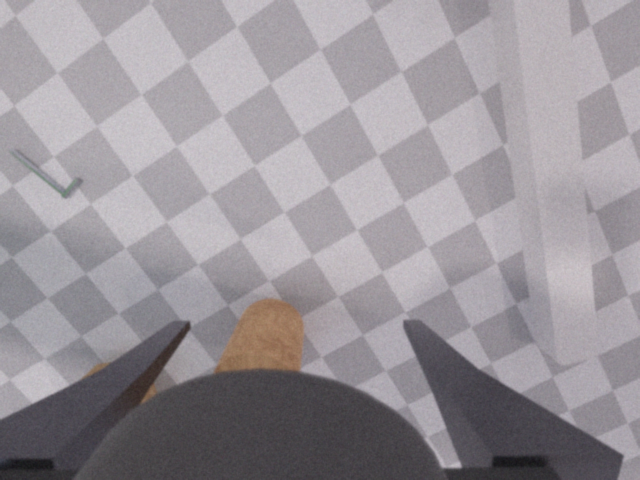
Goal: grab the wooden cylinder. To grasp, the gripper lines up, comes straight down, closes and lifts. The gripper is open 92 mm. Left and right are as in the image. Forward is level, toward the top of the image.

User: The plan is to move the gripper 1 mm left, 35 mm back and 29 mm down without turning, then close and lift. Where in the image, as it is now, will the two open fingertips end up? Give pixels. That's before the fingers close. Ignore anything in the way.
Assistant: [216, 355] and [384, 355]

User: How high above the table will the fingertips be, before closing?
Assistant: 33 mm

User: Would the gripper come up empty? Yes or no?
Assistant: No
